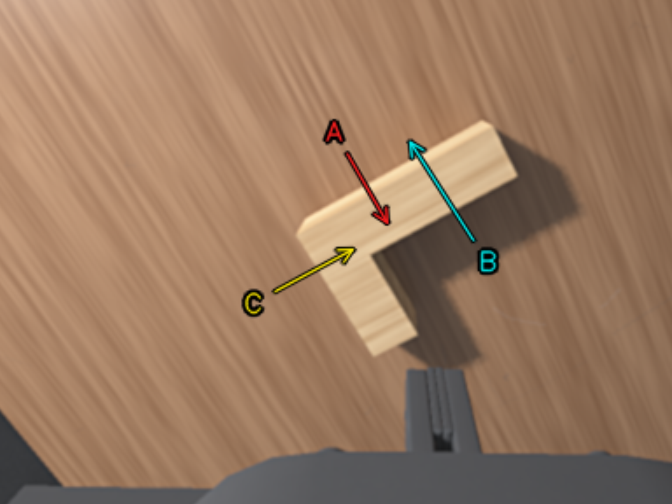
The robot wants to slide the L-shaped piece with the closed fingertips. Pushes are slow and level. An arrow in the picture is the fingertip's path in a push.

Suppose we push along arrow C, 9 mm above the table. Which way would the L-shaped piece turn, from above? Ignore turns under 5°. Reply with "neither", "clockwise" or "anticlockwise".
neither
